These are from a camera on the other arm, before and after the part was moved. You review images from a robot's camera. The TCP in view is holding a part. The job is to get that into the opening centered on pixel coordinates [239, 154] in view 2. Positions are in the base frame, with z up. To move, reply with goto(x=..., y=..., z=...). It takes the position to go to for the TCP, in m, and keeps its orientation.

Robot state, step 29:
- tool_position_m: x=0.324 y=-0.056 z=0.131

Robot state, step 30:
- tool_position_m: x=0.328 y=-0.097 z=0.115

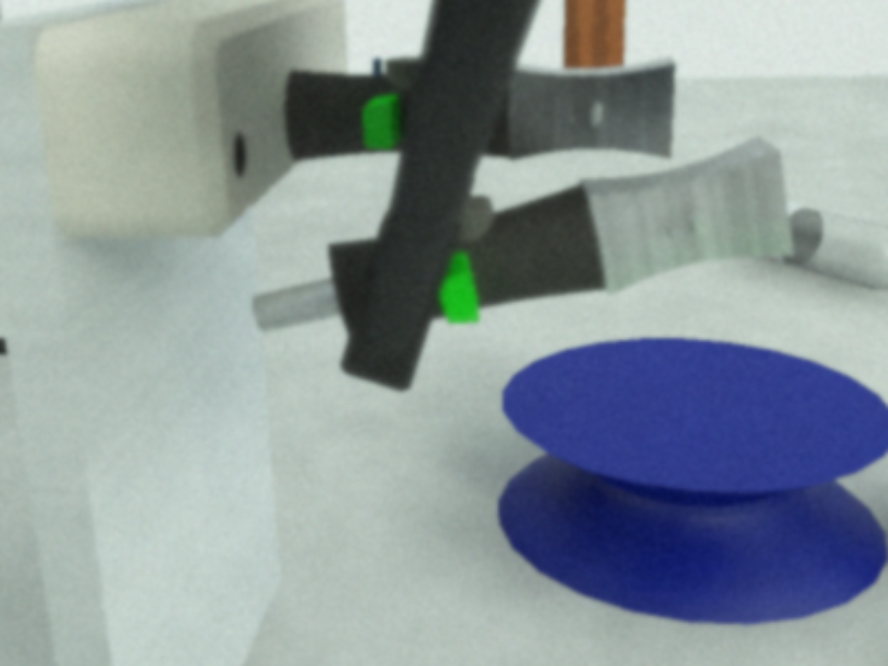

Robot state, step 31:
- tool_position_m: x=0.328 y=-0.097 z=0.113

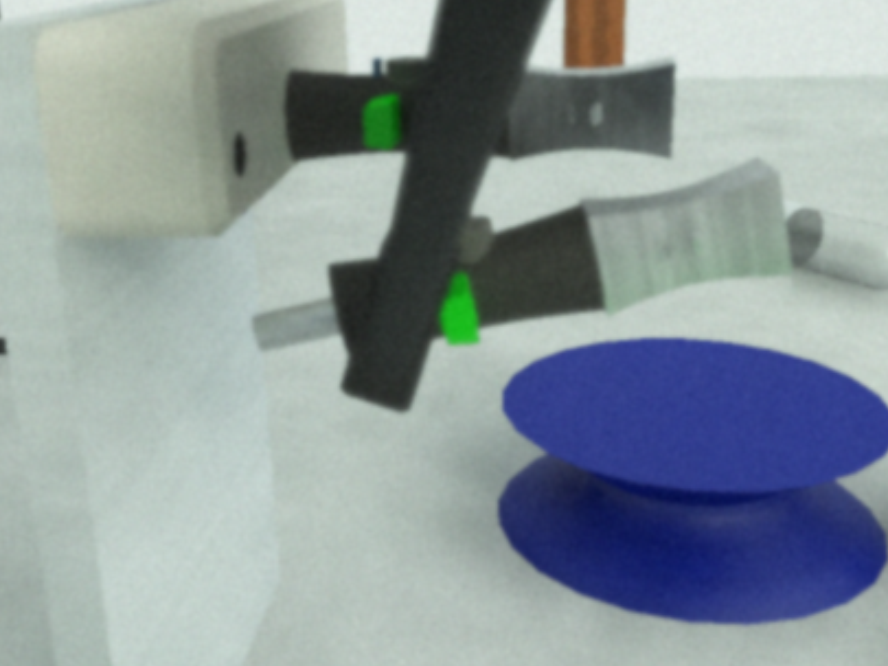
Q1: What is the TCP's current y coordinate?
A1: -0.097 m
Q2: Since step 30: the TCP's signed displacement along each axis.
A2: x=0.000 y=0.000 z=-0.002
